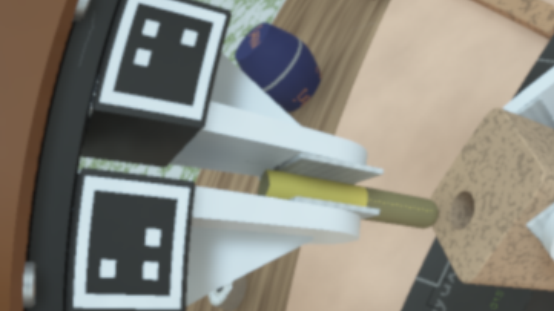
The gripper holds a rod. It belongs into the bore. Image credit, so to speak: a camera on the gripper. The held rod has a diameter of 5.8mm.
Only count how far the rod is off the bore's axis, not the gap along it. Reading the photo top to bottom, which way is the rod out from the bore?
Toward the bottom
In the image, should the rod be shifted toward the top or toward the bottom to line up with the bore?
Toward the top
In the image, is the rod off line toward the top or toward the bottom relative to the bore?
Toward the bottom
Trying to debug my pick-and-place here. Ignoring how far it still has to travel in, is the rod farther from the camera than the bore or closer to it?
Farther
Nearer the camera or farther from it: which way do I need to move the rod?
Nearer the camera.
